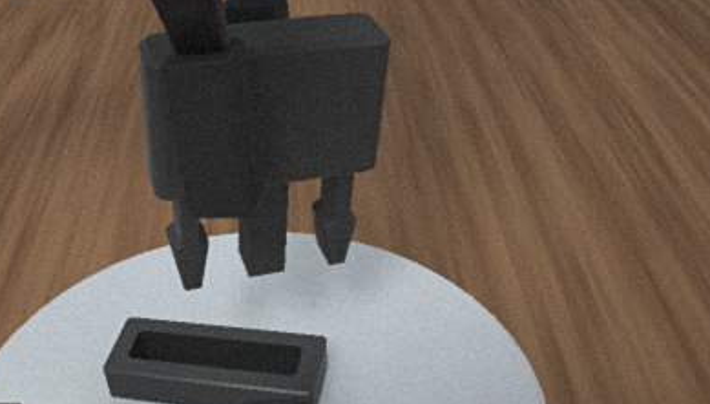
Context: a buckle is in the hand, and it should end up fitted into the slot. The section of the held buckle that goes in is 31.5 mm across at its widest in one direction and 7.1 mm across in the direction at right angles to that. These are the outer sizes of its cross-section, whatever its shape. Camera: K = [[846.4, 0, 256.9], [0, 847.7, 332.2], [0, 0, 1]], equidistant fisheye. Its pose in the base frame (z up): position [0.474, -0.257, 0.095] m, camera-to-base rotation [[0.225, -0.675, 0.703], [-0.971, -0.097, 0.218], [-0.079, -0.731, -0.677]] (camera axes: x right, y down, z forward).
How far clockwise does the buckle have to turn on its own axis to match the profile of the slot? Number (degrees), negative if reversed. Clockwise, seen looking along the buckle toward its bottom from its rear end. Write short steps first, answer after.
Across its bottom, its midline runs from x=180, y=277 to x=339, y=249
Matched to the slot, that would run from x=181, y=250 to x=342, y=276
So it's rolled about 28° counterclockwise
Final answer: 28

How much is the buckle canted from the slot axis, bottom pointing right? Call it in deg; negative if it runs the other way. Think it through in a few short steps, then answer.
Bottom at x=261, y=263
30 mm back along its center line: x=264, y=112
If it were straight, that would be at x=245, y=107
The difference has a component of 17.3 px right
At about 6.68 px/mm, that's 17.3 / 6.68 = 2.6 mm
Its rear end leans asin(2.6 / 30) = 5° that way, so its bottom points left
Final answer: -5

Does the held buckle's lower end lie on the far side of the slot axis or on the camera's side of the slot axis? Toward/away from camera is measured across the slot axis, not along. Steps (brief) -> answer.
Bottom at x=261, y=263, slot at x=214, y=352
Gap along the axis ≈ 18.0 mm
Pushed straight in, it lands at x=268, y=339
Its miss has a component of 5.9 px away from the camera
Scale that way ≈ 3.73 px/mm
Offset = 5.9 / 3.73 = 1.6 mm
Final answer: Far side

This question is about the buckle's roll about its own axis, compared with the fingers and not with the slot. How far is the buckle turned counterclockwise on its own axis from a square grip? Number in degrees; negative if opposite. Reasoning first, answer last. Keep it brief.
Across its bottom, its midline runs from x=180, y=277 to x=339, y=249
Square in the fingers, that would run from x=182, y=249 to x=342, y=277
So it's rolled about 29° counterclockwise
Final answer: 29

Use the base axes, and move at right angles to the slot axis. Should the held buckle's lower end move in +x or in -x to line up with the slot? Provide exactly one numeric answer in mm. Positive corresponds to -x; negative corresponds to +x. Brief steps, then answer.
Move right ≈ -10.3 mm, along [0.32, -0.95, 0.00]
Move away from the camera ≈ -1.6 mm, along [0.95, 0.32, 0.00]
x: -10.3 × 0.32 + -1.6 × 0.95 = -4.8 mm
Final answer: 4.8

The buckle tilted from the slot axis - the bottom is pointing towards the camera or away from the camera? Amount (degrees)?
4 deg away

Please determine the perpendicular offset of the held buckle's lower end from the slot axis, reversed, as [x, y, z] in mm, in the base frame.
[-4.8, 9.2, 0.0]

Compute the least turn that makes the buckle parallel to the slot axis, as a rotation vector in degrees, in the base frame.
[-6, 2, 0]

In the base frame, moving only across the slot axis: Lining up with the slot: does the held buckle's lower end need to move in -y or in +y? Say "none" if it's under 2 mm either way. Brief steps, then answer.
Move right ≈ -10.3 mm, along [0.32, -0.95, 0.00]
Move away from the camera ≈ -1.6 mm, along [0.95, 0.32, 0.00]
y: -10.3 × -0.95 + -1.6 × 0.32 = 9.3 mm
Final answer: +y

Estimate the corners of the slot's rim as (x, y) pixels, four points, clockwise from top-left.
x=139, y=329, x=303, y=346, x=295, y=376, x=126, y=357

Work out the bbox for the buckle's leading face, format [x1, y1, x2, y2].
[175, 237, 345, 291]

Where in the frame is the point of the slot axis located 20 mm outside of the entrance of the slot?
x=200, y=266
